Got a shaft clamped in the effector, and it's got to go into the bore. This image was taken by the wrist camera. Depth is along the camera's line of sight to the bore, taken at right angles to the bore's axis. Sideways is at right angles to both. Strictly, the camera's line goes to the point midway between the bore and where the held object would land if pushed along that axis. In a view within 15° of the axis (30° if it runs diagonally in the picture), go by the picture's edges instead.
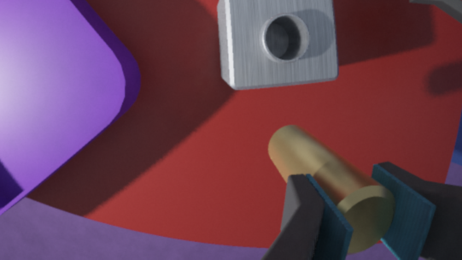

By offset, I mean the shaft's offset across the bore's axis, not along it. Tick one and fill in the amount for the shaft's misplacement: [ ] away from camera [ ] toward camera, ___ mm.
Away from camera, 19 mm
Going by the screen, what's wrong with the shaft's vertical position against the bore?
It's low
